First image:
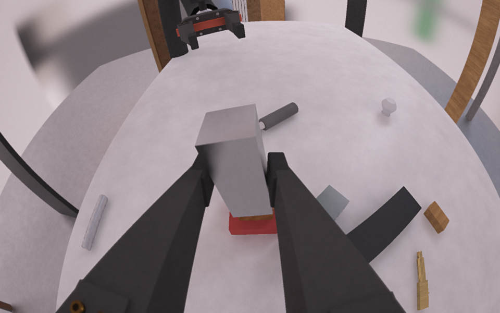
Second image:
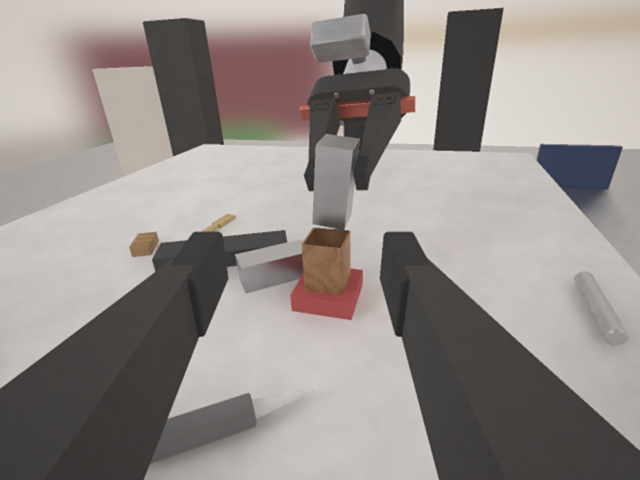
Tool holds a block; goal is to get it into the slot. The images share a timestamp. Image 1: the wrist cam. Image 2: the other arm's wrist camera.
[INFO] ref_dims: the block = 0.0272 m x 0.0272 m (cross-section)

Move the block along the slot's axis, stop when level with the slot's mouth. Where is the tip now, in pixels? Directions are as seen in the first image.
(253, 203)

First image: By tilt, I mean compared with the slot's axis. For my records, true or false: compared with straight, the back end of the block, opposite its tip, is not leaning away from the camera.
False

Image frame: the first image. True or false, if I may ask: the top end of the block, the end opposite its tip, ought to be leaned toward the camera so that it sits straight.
True

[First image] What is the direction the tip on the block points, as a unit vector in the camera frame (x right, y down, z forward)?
[0.19, 0.70, 0.69]

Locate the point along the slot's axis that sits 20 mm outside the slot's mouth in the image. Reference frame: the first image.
(251, 166)

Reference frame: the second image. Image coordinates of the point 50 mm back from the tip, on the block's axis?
(336, 163)

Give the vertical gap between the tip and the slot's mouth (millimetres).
7 mm

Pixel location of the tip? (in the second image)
(332, 219)

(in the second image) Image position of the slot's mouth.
(326, 237)

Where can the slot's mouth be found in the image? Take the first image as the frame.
(252, 181)

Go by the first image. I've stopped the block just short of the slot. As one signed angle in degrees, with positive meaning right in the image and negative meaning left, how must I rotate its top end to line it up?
6.2°

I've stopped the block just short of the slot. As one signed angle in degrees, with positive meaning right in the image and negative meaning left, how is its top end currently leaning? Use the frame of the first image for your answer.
-6.2°

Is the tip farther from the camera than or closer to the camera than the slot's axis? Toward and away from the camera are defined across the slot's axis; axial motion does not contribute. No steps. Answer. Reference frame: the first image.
closer

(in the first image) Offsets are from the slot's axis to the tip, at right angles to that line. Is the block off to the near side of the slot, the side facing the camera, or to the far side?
near

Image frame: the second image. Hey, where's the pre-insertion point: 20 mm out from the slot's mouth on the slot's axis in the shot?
(326, 214)

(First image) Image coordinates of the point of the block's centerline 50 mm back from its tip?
(235, 148)

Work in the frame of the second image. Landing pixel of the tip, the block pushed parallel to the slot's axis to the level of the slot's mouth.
(332, 227)

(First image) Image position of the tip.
(252, 199)

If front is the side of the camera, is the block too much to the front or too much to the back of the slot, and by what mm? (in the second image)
Too much to the back, 19 mm.
